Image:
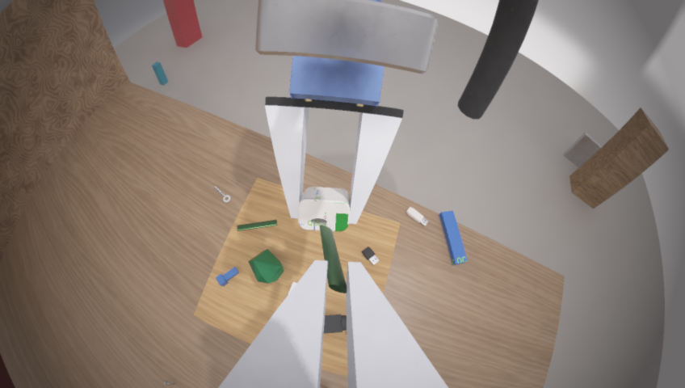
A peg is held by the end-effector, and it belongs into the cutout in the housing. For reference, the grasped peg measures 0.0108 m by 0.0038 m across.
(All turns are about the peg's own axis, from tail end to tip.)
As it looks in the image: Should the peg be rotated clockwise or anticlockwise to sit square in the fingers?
Anticlockwise
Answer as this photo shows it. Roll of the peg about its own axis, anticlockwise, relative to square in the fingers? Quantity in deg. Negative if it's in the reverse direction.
-27
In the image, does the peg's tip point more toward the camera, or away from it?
Away
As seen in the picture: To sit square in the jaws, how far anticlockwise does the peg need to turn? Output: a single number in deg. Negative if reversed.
+27
